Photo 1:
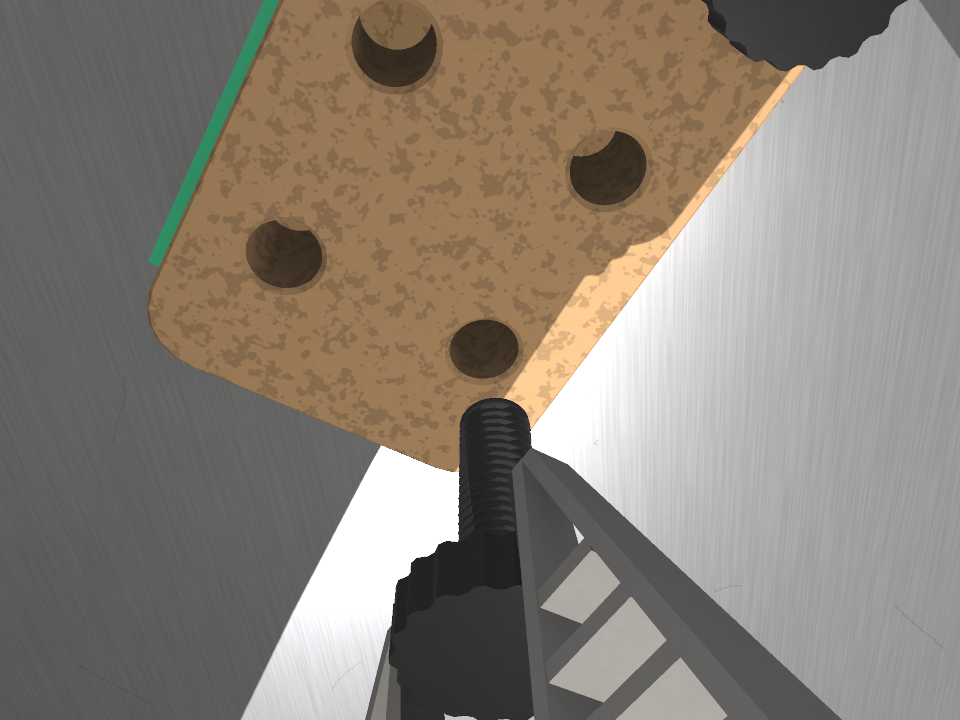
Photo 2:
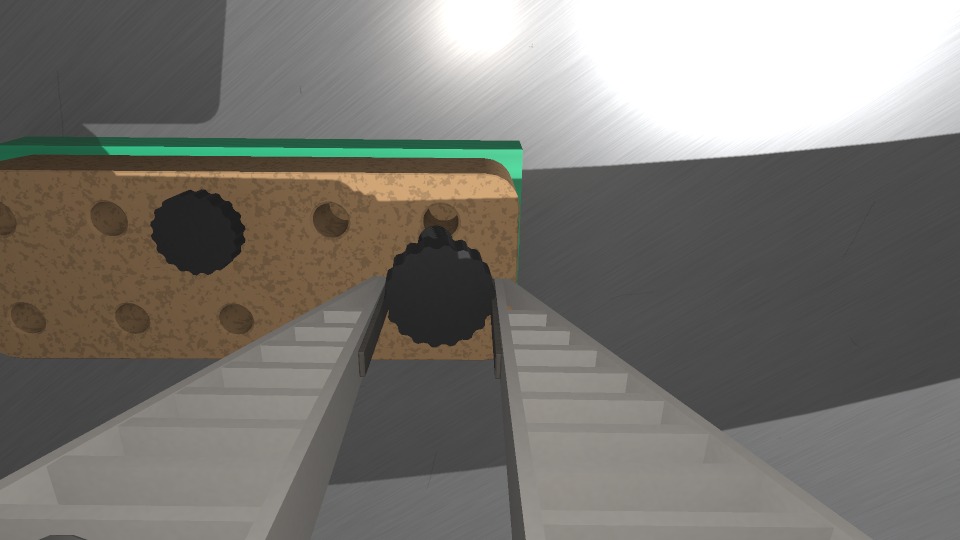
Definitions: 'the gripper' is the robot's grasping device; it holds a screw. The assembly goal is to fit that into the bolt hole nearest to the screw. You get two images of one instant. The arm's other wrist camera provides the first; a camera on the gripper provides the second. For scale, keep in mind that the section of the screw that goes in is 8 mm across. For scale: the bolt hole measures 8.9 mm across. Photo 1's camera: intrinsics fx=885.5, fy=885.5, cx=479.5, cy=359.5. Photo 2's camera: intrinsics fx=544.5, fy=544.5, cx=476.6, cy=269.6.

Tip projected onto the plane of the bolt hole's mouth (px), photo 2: [439, 222]
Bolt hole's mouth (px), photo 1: [484, 352]
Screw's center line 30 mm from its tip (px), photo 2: [440, 296]
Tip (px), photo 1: [494, 423]
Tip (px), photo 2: [435, 241]
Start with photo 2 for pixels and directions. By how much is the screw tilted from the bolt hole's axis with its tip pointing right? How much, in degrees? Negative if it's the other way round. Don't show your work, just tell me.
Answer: -5
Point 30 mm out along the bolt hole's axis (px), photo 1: [506, 511]
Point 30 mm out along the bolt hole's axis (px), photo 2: [432, 262]
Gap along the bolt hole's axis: 16 mm
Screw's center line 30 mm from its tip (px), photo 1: [502, 652]
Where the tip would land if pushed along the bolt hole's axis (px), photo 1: [484, 349]
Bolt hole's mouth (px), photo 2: [440, 222]
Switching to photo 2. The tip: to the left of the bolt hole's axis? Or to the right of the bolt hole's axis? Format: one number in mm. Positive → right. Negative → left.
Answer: 0
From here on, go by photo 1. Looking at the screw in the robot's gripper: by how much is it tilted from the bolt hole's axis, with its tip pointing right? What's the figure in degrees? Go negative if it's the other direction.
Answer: 4
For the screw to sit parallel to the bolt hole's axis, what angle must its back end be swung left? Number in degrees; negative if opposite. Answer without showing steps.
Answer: -4
